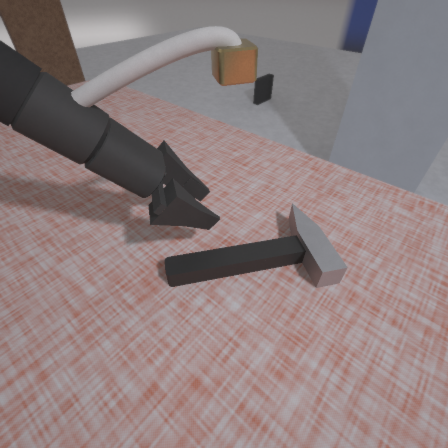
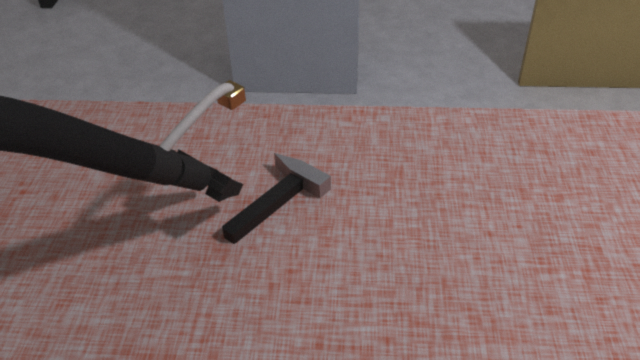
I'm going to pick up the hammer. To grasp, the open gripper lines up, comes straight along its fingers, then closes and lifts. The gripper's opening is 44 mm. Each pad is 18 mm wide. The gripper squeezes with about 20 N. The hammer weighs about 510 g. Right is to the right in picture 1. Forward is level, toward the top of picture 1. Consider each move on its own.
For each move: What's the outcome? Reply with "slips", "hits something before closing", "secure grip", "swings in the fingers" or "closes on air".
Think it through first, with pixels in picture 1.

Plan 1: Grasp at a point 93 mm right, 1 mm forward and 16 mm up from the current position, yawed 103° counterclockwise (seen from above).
Open fingertips: (279, 203) and (311, 191)
Their height above the table: 59 mm
Way in: clear.
Between the pads: nothing. They close 36 mm to the side of it.
Answer: closes on air

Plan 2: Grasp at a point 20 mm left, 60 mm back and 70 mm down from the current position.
Open fingertips: (188, 274) and (194, 307)
Their height above the table: -28 mm
Way in: a finger hits the table at (150, 266).
Answer: hits something before closing
